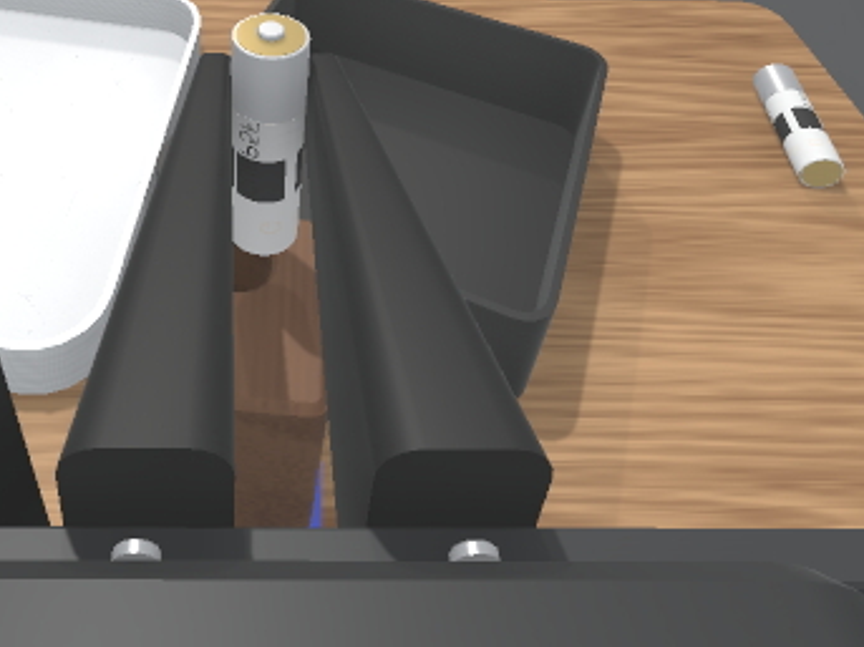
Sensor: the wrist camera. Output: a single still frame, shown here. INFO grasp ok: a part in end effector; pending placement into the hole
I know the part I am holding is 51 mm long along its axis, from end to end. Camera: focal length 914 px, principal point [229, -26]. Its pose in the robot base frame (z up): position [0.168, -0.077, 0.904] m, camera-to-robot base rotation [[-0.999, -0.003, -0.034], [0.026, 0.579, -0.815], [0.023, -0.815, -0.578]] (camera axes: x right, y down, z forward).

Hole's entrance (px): [238, 259]
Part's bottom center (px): [263, 229]
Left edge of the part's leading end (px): [229, 227]
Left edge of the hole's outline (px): [204, 257]
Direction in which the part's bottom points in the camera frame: [-0.01, 0.85, 0.52]
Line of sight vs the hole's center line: 37°
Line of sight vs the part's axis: 43°
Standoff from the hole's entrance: 11 mm
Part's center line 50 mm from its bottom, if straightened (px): [275, 45]
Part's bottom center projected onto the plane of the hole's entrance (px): [261, 261]
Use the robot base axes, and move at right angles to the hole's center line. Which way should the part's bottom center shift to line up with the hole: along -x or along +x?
+x
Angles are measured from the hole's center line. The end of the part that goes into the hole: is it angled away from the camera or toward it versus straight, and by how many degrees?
Toward the camera, 4°
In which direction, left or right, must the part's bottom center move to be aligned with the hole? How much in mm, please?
Left, 5 mm
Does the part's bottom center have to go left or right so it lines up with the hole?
Left
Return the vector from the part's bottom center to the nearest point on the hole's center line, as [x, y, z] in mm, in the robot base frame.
[4.9, -0.7, 0.0]
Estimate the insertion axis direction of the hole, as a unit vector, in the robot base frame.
[0.00, 0.00, -1.00]
